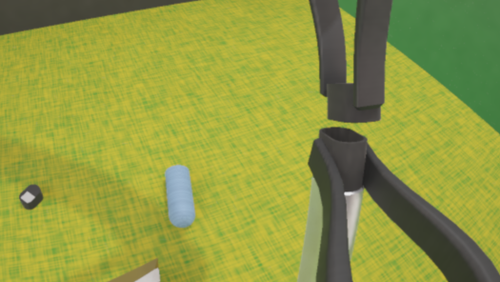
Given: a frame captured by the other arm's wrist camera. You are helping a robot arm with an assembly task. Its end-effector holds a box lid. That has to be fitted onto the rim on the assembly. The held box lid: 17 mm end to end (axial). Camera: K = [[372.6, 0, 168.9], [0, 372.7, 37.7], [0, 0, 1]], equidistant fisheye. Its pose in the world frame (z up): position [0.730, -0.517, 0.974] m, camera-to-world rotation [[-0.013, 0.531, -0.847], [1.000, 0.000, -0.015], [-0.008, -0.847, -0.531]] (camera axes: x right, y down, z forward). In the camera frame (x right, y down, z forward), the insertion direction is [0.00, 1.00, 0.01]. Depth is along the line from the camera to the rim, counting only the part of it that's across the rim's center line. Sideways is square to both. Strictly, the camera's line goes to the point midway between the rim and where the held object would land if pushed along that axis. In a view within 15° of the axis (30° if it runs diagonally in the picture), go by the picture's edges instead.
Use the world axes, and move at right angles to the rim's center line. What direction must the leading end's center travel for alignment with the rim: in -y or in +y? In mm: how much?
13.0 mm -y
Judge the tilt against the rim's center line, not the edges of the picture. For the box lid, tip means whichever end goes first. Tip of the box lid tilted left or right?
Right
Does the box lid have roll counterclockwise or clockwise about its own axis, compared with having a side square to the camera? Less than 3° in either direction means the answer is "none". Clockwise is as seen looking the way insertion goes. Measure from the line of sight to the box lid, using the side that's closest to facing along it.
Counterclockwise
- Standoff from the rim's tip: 2.2 mm
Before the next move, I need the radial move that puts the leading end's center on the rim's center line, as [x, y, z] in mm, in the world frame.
[13.3, -13.0, 8.1]
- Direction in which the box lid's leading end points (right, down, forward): [0.00, 0.99, -0.12]
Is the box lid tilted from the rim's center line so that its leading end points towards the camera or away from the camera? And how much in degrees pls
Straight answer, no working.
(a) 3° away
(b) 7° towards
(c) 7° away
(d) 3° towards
b
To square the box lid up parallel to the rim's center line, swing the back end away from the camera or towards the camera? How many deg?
7° towards
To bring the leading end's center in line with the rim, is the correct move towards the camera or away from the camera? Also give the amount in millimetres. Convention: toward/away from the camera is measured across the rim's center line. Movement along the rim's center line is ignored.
19.8 mm towards
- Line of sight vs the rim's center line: 75°
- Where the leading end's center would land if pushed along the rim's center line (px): [352, 124]
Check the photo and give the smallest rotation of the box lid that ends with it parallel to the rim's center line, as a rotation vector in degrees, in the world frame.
[0, 8, 0]
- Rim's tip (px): [342, 134]
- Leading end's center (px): [353, 119]
